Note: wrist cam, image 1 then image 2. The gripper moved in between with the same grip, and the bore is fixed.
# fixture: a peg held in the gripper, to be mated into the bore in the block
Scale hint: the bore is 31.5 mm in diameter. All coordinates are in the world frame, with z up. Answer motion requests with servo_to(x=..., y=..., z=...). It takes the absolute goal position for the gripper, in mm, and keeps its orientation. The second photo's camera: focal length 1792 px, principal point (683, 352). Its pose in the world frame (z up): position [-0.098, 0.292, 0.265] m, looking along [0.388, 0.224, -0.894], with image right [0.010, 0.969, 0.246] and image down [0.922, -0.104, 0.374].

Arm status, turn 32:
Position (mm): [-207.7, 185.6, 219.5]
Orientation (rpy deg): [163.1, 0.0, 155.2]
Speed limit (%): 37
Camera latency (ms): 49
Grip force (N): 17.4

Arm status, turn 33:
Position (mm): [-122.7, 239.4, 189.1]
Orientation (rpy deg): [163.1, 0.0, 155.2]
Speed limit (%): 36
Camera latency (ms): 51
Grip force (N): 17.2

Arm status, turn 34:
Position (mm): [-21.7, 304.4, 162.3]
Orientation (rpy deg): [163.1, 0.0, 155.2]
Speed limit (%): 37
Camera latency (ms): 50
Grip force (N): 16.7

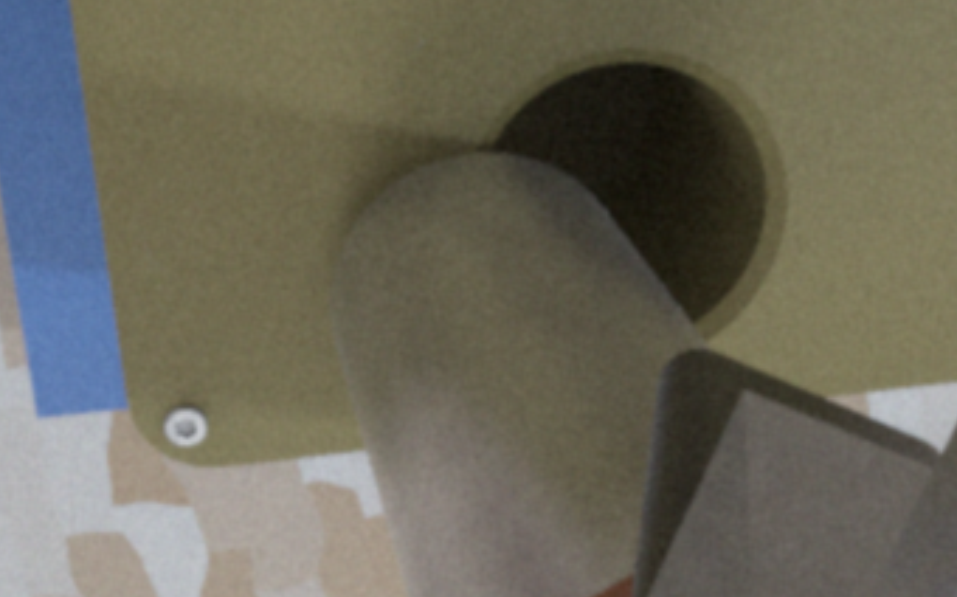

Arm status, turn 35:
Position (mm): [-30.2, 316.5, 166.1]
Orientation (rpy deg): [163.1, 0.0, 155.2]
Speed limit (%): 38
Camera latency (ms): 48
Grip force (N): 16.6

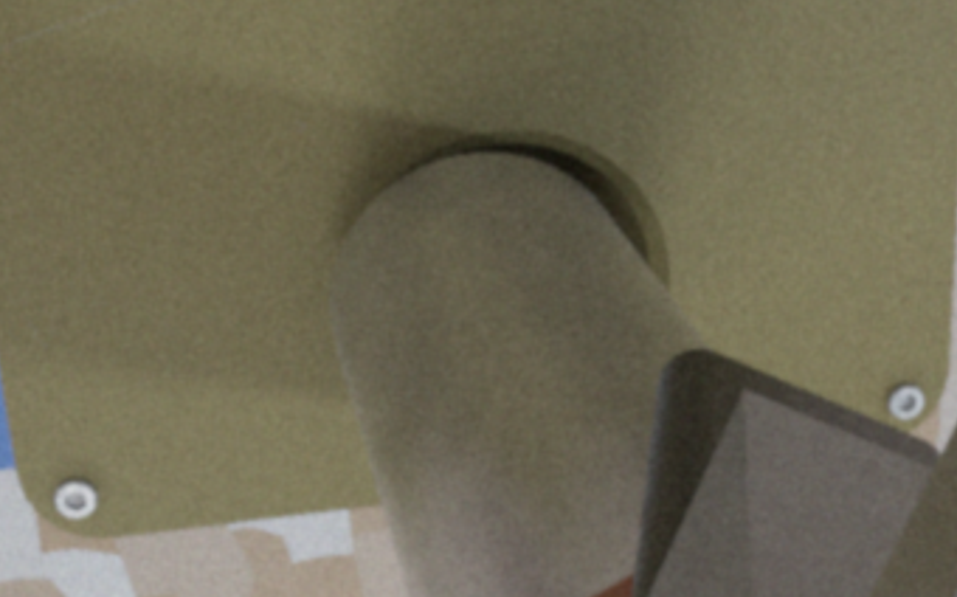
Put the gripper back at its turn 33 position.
servo_to(x=-122.7, y=239.4, z=189.1)
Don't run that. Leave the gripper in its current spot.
servo_to(x=-30.2, y=316.5, z=166.1)
